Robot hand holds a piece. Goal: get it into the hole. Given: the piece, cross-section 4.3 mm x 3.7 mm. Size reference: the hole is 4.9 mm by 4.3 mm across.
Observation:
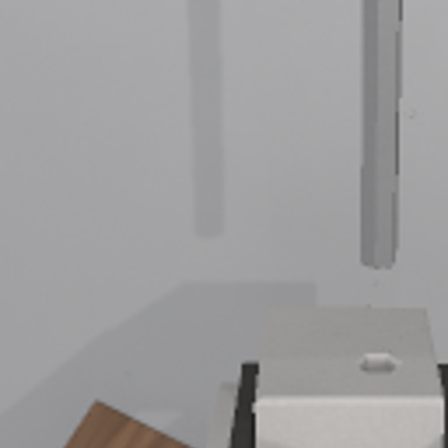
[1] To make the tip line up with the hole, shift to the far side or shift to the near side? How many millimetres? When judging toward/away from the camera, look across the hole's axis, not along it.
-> Far side, 4 mm
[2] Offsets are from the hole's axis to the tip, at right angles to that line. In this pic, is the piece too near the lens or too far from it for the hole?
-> Too near
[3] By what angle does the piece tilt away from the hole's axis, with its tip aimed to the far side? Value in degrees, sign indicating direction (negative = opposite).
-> 0
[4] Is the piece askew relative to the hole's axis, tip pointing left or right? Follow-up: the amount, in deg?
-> 0 degrees
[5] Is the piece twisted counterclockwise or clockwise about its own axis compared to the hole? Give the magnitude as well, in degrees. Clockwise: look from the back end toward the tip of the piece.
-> Hard to tell from this view: somewhere between 12 degrees clockwise and 32 degrees counterclockwise. I'd look again from closer, or from another side.
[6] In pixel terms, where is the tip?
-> [378, 263]
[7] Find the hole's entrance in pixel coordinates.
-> [377, 363]
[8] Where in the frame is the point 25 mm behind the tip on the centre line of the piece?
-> [381, 39]
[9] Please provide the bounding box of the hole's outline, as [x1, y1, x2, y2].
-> [358, 355, 396, 371]
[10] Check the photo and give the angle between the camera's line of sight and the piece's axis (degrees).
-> 69 degrees
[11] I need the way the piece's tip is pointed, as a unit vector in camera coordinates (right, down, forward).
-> [-0.04, 0.91, 0.42]
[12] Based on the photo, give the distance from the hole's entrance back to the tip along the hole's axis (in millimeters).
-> 15 mm
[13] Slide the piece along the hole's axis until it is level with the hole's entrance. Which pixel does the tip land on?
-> [376, 378]
